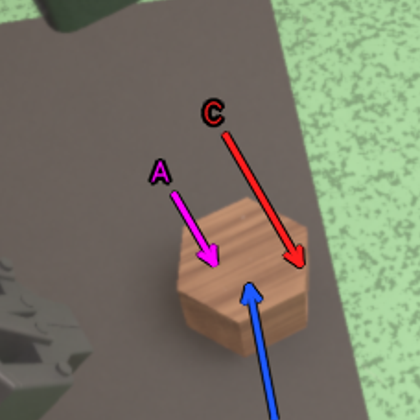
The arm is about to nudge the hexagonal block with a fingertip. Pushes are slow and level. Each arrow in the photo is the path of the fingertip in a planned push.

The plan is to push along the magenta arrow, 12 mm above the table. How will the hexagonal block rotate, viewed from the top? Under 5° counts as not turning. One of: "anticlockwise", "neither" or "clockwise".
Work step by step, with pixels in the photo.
The push goes from [174, 194] to [214, 263].
In the photo, it goes mostly down.
The center of mass is at [246, 277]. Projected to the push's height, it's at [247, 283].
The push's line passes left of the center of mass.
Pushing down, left of the center of mass, turns it counterclockwise.
Answer: anticlockwise
